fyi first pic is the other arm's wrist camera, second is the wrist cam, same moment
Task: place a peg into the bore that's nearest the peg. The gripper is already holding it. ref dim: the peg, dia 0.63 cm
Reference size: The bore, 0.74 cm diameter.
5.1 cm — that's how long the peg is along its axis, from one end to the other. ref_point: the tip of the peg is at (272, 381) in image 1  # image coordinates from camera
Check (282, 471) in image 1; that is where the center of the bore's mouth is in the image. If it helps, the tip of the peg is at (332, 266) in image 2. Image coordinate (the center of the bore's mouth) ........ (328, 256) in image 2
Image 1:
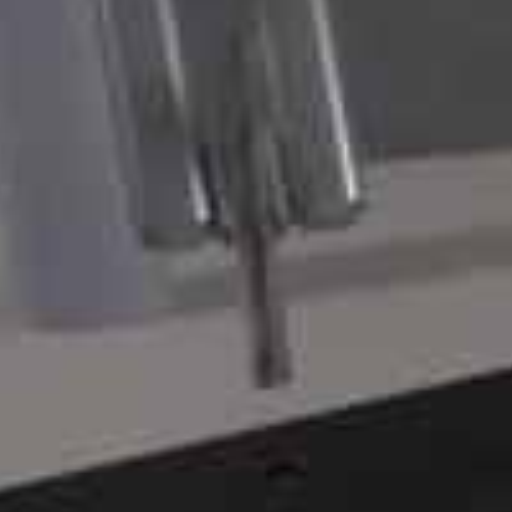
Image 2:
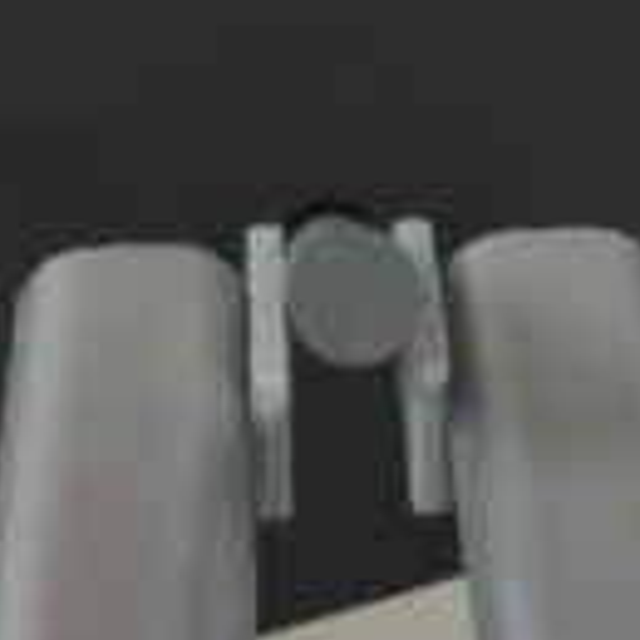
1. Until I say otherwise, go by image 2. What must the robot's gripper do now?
It's lined up and straight, so push it straight in.
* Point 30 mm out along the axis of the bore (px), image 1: (261, 286)
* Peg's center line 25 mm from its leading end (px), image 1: (253, 219)
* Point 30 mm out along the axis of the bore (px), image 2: (336, 268)
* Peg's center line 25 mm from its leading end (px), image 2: (341, 278)
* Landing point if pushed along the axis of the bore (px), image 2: (329, 261)
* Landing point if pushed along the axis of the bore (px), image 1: (282, 471)
